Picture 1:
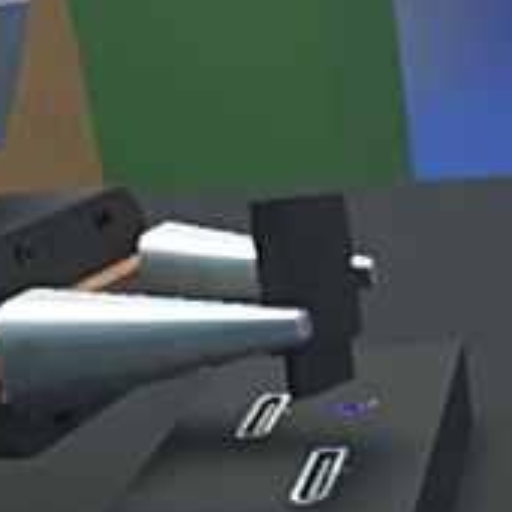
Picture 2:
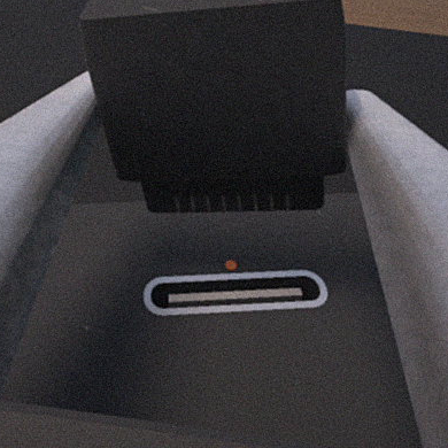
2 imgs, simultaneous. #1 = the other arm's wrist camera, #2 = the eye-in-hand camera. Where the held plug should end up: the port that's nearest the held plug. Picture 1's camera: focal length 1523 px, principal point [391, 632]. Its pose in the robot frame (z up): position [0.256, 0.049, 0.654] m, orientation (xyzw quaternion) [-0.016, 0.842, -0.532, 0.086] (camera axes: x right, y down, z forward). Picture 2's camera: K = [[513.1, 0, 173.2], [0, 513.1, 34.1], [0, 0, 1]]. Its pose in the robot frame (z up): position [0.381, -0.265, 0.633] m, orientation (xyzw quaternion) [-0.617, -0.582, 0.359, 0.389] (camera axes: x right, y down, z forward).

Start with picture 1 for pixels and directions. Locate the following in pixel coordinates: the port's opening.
[319, 473]
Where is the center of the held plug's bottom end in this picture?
[324, 389]
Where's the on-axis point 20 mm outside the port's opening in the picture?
[305, 381]
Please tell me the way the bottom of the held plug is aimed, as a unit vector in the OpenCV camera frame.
[0.12, 0.96, 0.27]
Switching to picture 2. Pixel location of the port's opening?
[235, 291]
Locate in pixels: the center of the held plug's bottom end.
[233, 202]
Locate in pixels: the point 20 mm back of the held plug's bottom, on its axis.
[220, 105]
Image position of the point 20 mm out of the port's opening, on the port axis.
[243, 207]
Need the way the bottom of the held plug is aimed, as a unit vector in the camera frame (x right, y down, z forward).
[0.15, 0.88, 0.46]
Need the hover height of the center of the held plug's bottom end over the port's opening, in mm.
17.8
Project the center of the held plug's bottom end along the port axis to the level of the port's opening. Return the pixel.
[227, 275]
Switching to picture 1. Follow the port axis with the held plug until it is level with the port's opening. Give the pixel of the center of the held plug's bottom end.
[336, 470]
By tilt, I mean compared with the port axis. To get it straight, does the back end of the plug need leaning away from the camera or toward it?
Toward the camera
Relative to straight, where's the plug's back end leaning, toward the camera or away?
It's leaning away from the camera.
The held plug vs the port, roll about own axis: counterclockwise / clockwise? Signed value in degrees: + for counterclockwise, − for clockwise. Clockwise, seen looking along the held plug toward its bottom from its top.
-10
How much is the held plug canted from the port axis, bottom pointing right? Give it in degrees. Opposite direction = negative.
-1
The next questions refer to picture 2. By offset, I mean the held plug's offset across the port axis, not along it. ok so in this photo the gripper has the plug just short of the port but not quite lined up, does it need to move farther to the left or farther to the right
farther to the right
